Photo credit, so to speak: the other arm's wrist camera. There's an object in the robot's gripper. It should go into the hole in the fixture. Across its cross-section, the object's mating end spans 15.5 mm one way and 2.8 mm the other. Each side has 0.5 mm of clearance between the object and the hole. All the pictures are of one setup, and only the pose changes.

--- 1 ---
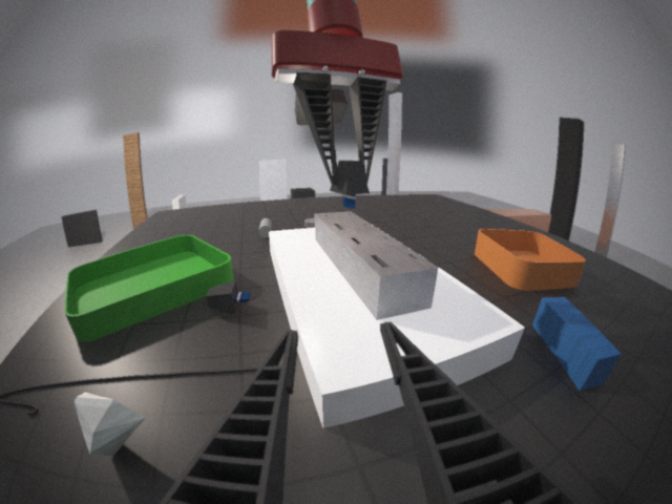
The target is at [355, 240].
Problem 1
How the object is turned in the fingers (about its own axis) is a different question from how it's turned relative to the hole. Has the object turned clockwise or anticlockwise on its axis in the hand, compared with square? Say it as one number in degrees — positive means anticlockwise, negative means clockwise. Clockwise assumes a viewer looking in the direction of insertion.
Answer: 13.4
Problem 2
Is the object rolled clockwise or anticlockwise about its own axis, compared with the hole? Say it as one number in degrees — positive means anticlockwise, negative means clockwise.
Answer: 13.4
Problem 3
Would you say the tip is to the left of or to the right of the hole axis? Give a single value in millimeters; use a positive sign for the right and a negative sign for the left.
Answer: -6.7
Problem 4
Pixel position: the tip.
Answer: [348, 207]
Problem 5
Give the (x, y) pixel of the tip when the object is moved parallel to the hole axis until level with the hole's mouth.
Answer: [348, 238]

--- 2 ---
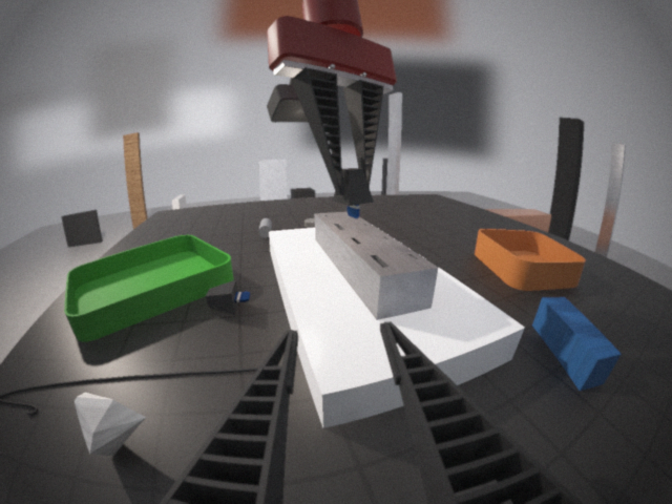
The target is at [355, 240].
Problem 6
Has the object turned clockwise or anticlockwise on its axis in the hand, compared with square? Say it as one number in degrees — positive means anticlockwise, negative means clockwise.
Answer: -9.0
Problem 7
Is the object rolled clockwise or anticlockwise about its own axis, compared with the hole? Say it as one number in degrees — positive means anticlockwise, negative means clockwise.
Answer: 10.8
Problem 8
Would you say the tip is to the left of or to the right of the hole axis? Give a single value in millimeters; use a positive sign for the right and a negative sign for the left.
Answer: -2.8
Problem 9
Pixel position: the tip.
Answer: [353, 217]
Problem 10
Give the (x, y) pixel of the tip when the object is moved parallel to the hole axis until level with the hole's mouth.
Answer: [352, 241]

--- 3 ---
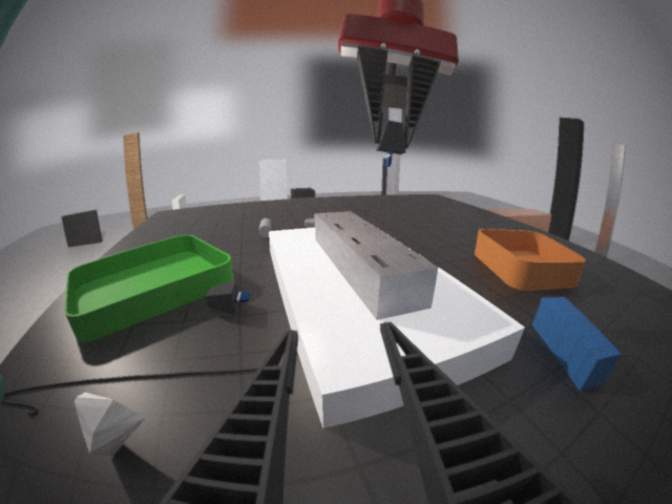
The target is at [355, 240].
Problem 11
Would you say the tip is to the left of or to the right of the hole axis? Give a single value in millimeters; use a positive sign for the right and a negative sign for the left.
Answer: 25.5
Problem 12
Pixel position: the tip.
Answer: [388, 166]
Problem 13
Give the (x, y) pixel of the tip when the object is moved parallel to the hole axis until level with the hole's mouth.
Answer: [384, 234]

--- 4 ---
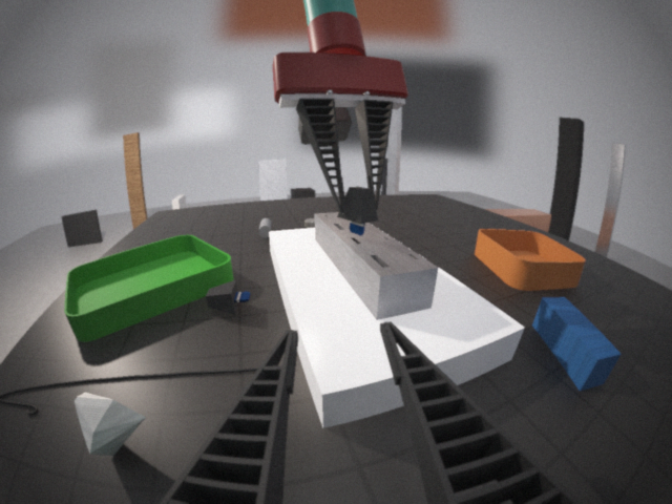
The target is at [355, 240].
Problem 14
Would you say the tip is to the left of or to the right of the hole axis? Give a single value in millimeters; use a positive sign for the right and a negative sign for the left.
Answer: 0.2
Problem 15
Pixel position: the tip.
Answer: [356, 233]
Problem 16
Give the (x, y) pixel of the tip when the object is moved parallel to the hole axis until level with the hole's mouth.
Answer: [356, 239]

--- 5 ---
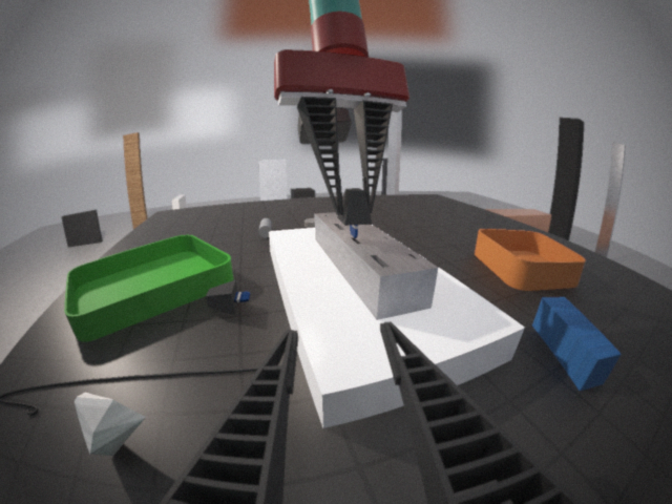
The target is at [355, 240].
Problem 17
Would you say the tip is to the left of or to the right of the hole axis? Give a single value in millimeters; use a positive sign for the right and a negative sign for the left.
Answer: -2.1
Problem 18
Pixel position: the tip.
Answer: [353, 236]
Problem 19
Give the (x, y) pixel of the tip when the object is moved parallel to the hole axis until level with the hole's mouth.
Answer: [353, 240]

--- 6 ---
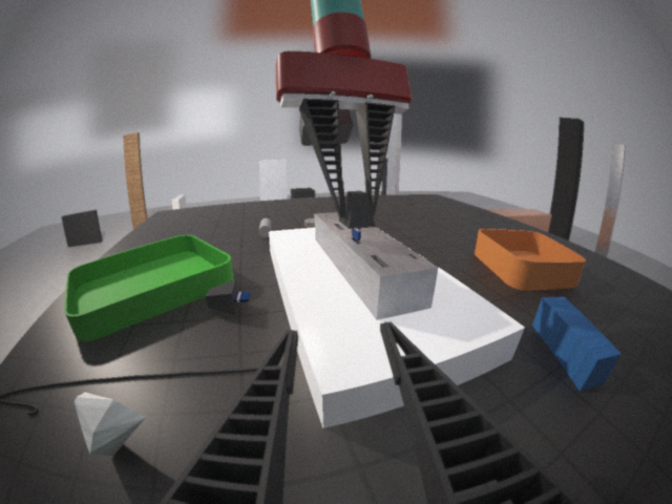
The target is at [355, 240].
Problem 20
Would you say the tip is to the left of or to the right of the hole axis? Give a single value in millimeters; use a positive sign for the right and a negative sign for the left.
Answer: 0.0
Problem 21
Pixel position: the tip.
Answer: [355, 238]
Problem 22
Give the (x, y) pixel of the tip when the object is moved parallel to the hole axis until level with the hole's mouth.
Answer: [355, 240]

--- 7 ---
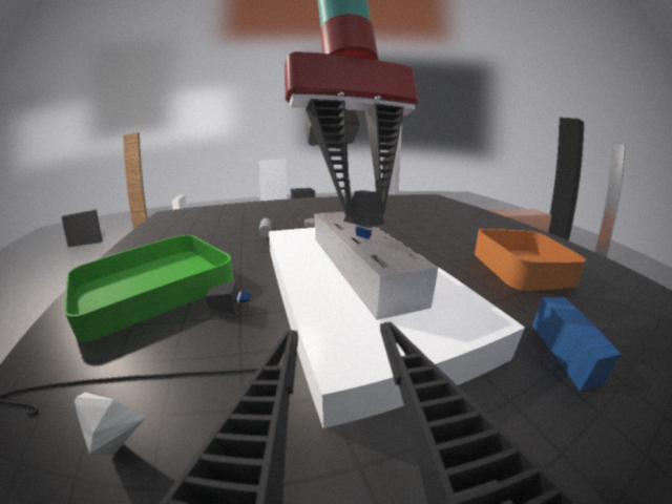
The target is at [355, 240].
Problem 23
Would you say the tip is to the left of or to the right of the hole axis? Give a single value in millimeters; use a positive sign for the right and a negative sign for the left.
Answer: 6.1
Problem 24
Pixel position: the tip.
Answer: [362, 237]
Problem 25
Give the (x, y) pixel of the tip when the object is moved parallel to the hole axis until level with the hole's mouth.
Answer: [362, 239]

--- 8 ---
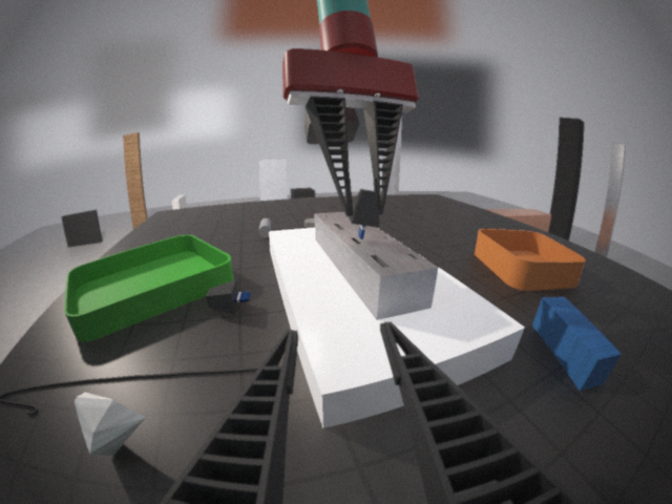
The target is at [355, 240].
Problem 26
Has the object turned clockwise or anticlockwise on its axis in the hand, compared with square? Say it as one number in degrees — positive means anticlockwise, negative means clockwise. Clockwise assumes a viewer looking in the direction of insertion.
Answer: -14.5
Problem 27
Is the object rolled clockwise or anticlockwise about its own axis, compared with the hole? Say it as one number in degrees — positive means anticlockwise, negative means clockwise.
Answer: -14.5
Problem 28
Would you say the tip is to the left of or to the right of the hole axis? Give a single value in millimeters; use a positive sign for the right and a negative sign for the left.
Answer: 3.9
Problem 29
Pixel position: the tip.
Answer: [360, 237]
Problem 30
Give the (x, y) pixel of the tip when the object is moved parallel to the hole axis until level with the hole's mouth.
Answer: [360, 241]
